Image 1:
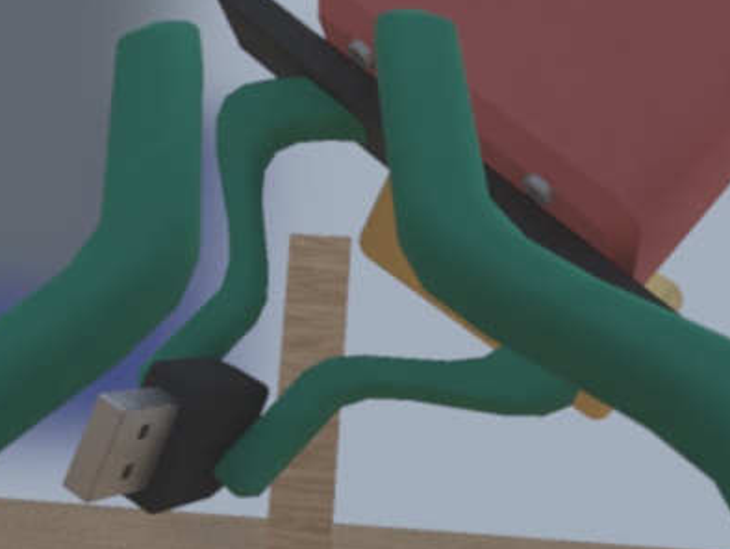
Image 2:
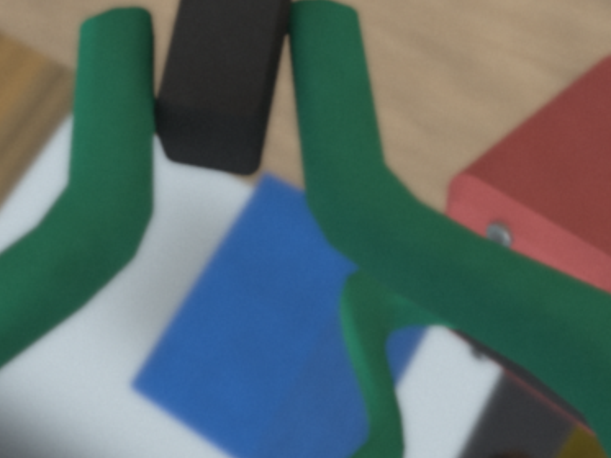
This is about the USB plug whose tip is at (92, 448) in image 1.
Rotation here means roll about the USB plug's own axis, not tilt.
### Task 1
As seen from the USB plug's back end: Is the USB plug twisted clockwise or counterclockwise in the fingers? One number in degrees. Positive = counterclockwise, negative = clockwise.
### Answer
-14
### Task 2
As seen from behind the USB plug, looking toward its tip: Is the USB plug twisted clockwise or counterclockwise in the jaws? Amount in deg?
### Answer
Clockwise, 14°
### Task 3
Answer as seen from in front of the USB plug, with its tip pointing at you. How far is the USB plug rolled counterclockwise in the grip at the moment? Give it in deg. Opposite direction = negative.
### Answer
14
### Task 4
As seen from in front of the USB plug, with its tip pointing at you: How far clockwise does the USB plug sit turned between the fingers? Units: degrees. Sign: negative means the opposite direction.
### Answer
-14
